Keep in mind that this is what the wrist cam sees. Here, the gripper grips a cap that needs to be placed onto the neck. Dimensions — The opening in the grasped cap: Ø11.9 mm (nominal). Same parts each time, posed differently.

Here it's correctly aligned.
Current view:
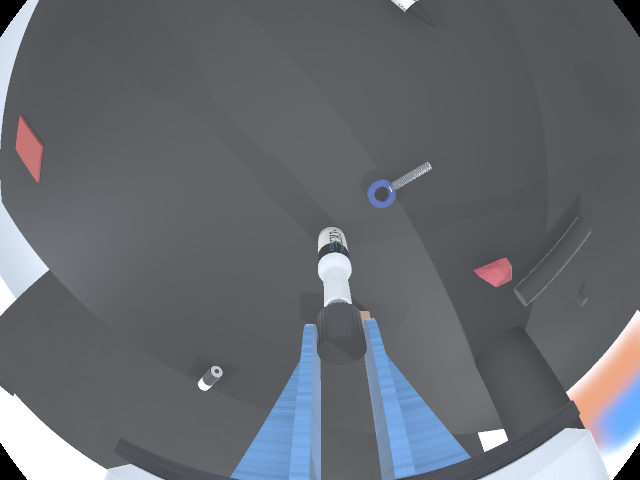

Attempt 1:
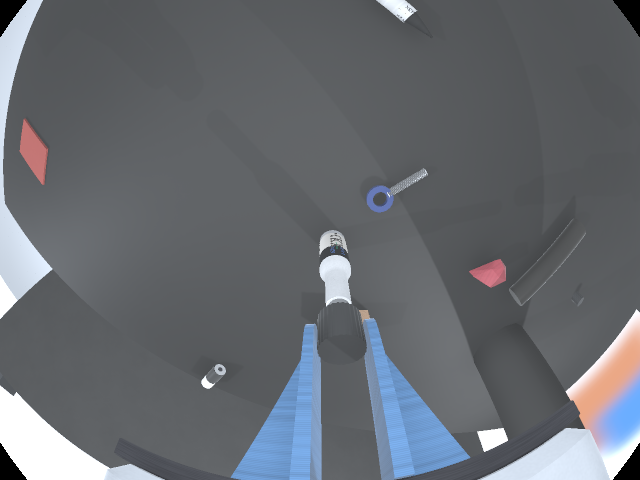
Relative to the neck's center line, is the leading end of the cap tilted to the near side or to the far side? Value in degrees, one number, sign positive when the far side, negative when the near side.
2
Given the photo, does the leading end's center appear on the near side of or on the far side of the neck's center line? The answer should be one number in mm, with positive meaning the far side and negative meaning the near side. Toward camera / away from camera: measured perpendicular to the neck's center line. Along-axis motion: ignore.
-4.4
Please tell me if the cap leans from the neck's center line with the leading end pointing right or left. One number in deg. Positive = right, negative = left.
0
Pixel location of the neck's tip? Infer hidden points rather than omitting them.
(338, 306)
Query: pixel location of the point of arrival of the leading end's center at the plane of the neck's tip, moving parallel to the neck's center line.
(337, 298)

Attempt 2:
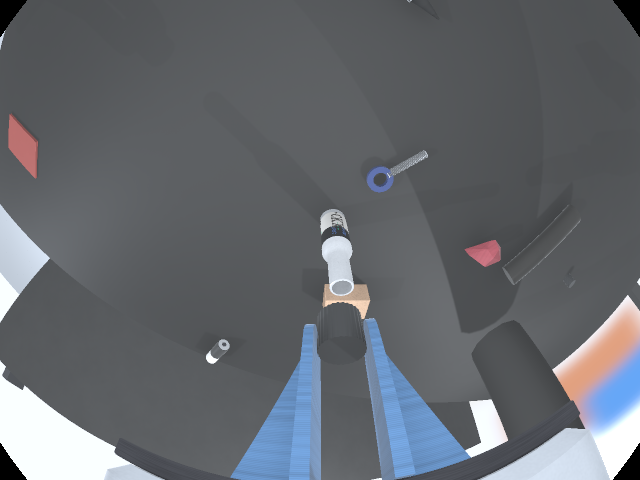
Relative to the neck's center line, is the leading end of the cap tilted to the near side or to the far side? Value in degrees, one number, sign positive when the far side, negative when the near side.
8
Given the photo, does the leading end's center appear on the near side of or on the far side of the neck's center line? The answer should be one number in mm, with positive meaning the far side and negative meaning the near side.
-4.9
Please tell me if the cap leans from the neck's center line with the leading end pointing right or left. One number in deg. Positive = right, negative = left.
0
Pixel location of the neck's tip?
(342, 287)
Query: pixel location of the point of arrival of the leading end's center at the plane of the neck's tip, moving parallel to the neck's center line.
(335, 280)

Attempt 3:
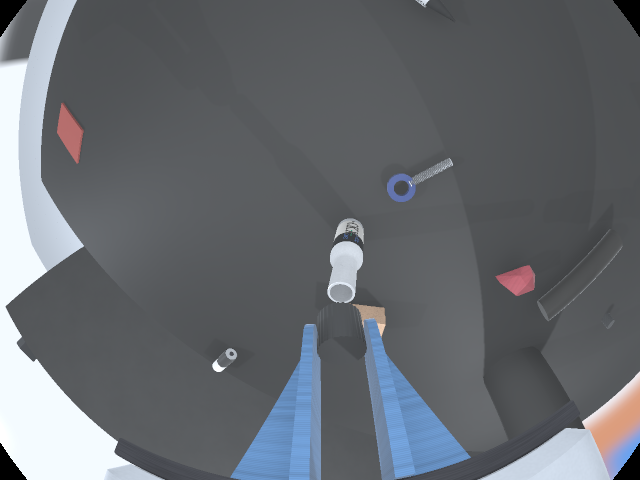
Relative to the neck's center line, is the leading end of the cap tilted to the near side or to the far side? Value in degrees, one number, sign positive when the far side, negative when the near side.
1
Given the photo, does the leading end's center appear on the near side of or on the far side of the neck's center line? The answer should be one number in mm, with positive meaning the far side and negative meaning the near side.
4.1
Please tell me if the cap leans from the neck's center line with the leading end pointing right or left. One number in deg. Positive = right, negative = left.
-10
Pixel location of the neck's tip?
(341, 293)
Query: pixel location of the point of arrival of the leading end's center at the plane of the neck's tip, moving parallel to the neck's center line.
(341, 301)

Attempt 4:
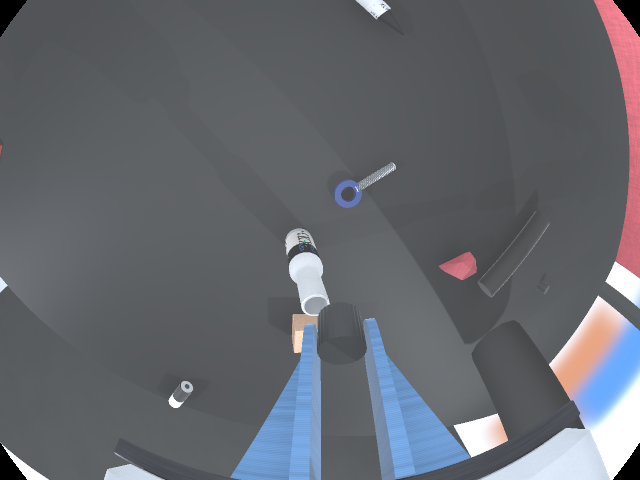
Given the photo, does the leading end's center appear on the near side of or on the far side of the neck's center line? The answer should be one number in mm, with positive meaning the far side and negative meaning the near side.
3.4
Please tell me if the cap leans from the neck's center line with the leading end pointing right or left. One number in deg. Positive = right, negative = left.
11
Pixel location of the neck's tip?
(315, 306)
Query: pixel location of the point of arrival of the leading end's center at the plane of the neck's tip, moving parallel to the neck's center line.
(335, 306)

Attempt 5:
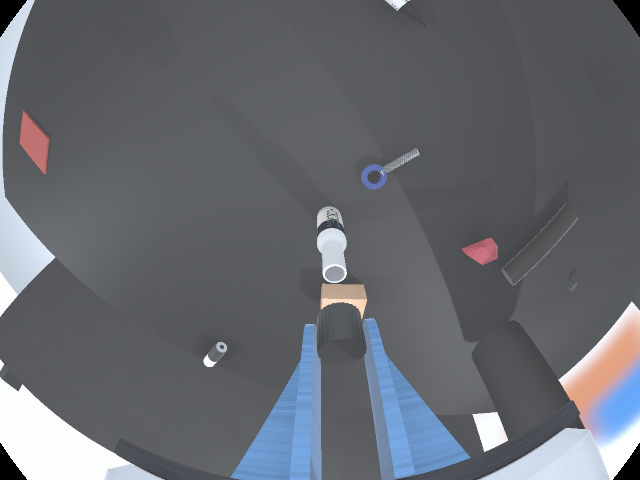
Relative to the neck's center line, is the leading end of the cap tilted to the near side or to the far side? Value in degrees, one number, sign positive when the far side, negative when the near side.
0
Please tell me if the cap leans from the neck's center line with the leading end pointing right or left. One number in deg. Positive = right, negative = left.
0
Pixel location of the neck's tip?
(334, 274)
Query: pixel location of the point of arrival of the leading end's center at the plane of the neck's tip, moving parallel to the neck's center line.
(334, 274)

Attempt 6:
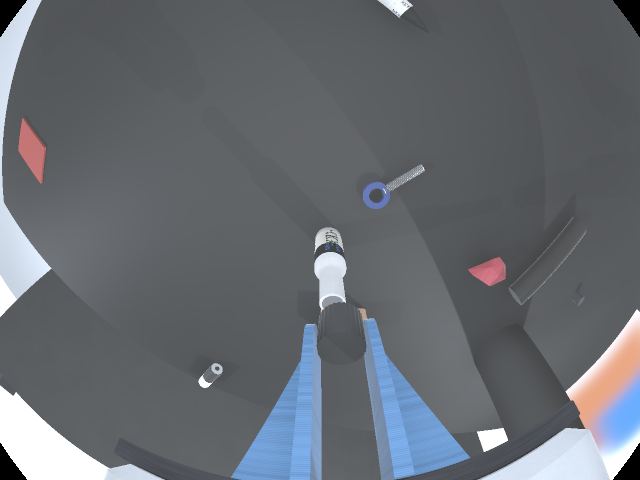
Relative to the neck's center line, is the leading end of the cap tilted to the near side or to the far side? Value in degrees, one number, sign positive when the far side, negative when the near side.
6
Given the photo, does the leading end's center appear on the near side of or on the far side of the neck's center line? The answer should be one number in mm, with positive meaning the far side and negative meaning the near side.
-1.4
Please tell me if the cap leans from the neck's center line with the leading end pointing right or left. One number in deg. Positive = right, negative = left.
2
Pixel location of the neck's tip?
(332, 304)
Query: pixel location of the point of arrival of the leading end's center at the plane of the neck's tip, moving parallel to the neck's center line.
(338, 300)

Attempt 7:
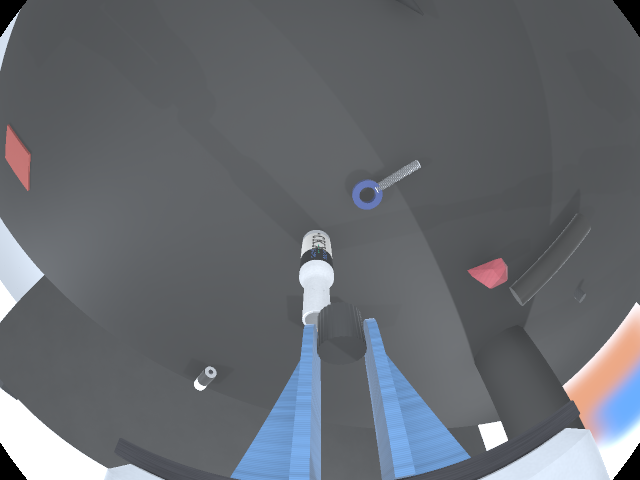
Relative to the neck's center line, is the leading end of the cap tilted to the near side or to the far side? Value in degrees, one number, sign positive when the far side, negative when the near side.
2
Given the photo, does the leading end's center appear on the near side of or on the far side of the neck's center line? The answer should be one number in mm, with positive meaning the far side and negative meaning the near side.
-1.1
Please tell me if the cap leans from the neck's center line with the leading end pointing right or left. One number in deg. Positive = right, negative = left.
1
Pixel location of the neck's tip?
(316, 320)
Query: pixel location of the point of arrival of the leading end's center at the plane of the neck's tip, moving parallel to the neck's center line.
(339, 317)
